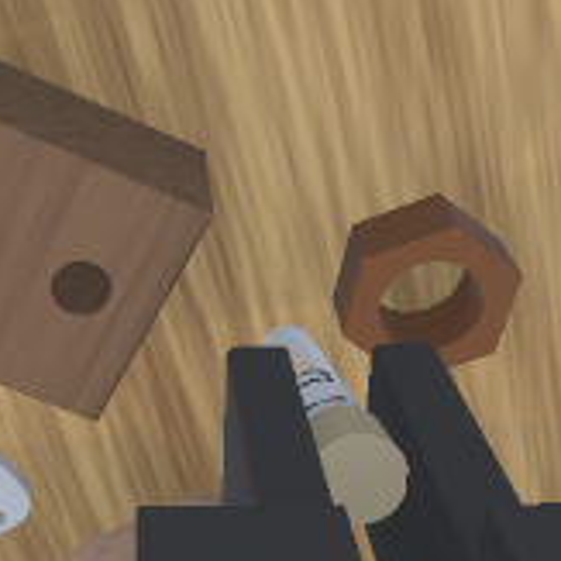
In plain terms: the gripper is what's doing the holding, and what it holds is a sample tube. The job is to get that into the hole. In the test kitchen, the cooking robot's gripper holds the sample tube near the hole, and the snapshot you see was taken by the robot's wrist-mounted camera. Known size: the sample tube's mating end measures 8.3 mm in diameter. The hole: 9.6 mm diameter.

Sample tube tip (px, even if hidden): [286, 351]
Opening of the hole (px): [81, 289]
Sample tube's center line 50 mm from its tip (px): [344, 454]
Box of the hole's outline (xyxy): [51, 262, 112, 316]
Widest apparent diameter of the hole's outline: 61 px
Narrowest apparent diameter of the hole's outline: 54 px
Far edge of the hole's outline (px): [84, 316]
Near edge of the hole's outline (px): [78, 262]
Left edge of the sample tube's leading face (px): [261, 353]
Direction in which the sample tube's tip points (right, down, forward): [0.10, -0.28, 0.95]
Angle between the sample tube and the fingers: 13.1 deg
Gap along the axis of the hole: 7.4 mm
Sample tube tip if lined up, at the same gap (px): [79, 312]
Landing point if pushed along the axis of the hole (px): [281, 326]

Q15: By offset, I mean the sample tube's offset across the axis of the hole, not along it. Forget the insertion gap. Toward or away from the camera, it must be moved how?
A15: Toward the camera

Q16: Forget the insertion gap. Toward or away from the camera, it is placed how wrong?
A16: Too far away from the camera

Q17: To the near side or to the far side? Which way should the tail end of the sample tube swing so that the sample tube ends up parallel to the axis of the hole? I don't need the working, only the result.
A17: Far side
